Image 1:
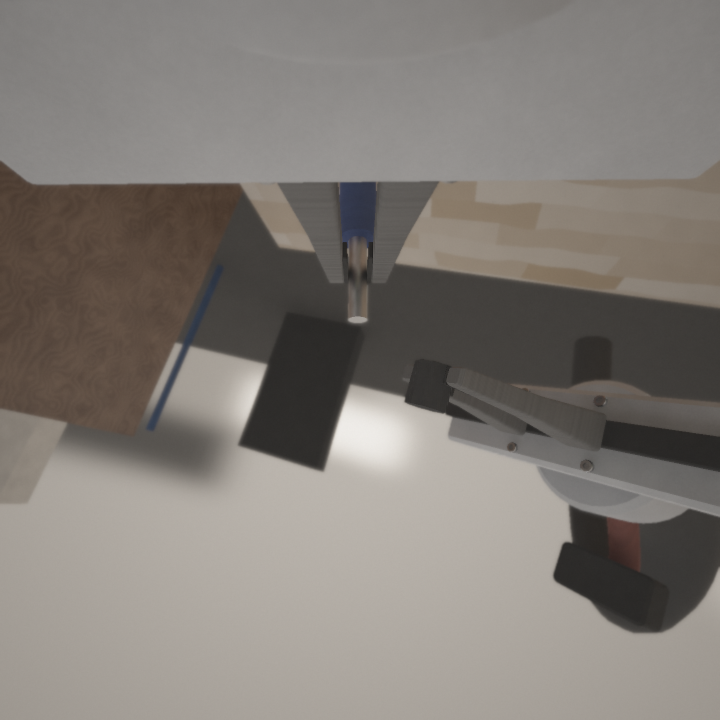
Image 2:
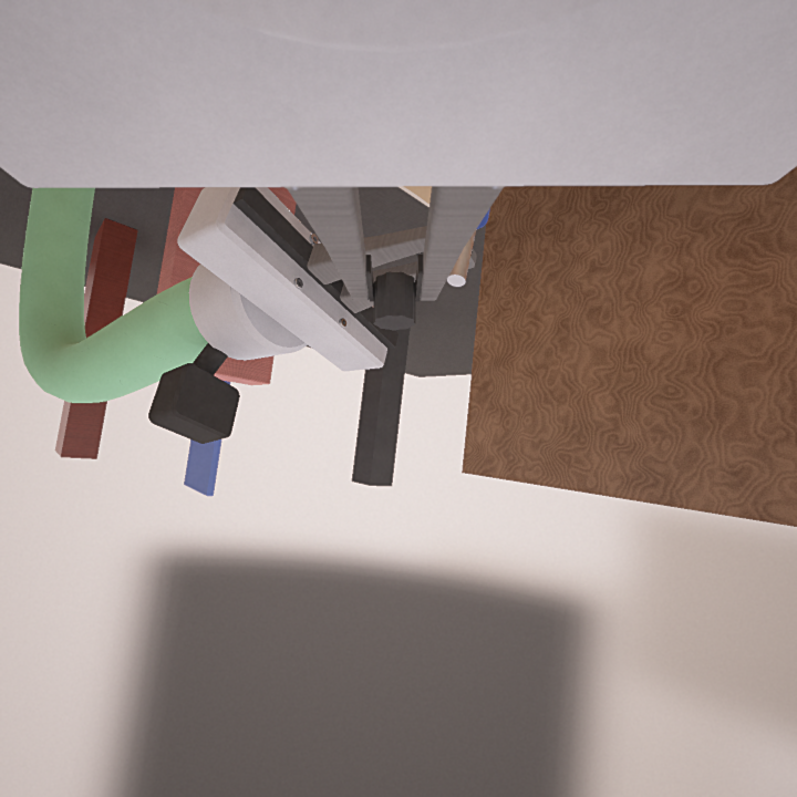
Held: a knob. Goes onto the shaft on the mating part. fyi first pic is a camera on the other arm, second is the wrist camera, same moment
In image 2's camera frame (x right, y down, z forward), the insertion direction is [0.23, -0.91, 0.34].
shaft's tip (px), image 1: [357, 319]
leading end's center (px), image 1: [435, 365]
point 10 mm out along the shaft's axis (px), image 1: [357, 345]
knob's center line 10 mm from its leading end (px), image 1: [428, 393]
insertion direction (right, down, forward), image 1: [0.01, -0.97, 0.23]
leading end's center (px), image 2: [394, 280]
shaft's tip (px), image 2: [456, 280]
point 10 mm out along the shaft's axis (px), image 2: [451, 301]
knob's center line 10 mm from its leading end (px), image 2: [394, 308]
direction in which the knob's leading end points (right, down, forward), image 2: [0.01, -0.99, 0.17]
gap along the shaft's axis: 19.1 mm
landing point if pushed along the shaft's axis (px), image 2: [406, 238]
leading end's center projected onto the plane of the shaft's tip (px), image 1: [433, 312]

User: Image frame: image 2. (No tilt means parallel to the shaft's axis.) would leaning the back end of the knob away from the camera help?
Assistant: no

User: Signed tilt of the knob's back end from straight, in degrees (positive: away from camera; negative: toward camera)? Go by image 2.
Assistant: +10°

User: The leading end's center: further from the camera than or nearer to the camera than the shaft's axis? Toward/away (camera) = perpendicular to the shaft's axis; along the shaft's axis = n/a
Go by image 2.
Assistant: nearer

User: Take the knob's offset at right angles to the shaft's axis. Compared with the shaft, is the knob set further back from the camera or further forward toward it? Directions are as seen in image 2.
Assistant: Further forward

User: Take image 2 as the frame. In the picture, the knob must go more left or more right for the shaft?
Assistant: More right

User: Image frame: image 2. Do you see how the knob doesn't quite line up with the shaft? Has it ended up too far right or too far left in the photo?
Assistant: It's ended up too far left.

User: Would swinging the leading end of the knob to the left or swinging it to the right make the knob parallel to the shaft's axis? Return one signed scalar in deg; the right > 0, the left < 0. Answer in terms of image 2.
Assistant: 14

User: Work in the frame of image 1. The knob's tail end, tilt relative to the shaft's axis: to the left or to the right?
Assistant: left

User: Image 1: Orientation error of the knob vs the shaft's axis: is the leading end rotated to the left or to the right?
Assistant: right
